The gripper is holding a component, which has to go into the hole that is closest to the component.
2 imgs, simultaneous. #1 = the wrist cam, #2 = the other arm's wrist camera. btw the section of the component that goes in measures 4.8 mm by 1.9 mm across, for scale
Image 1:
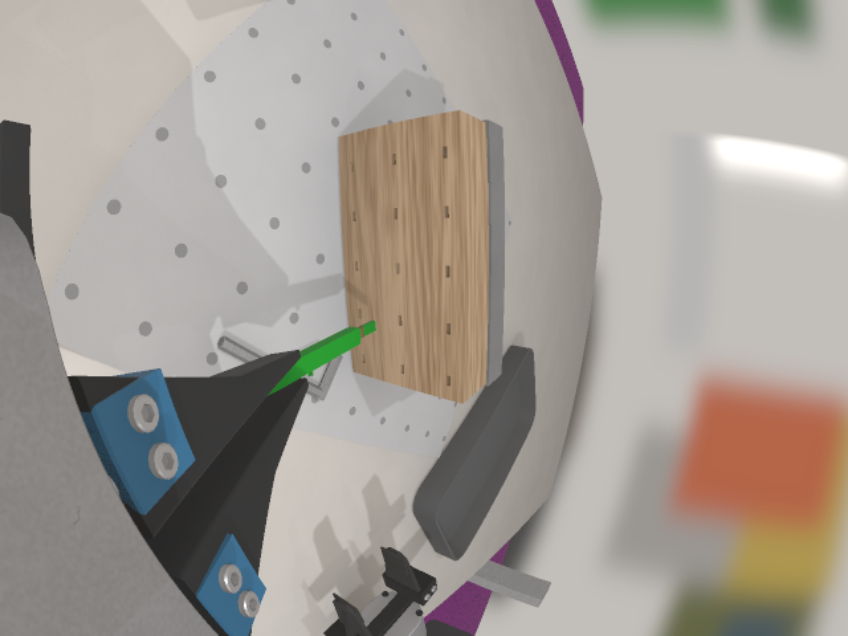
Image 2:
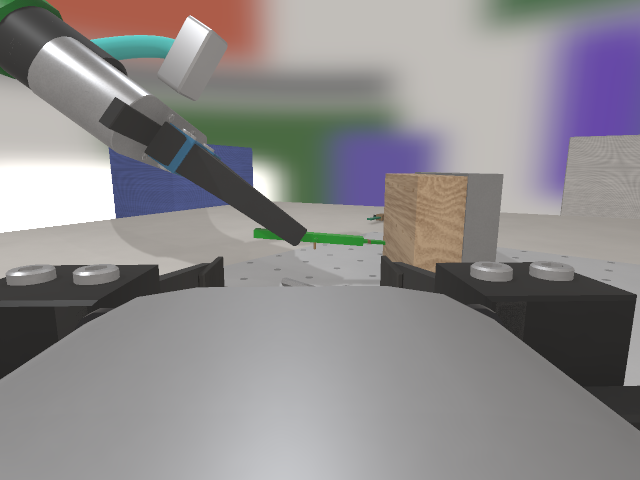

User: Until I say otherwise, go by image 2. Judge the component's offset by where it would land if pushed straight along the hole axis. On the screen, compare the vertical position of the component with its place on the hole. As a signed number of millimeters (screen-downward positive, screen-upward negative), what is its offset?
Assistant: +6.8 mm
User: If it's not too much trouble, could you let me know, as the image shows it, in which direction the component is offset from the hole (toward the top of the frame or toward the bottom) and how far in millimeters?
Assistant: Toward the bottom of the frame, 6.8 mm
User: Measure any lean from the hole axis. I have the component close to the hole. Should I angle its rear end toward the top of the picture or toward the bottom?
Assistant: Bottom
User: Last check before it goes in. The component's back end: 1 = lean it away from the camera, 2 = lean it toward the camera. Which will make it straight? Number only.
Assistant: 1
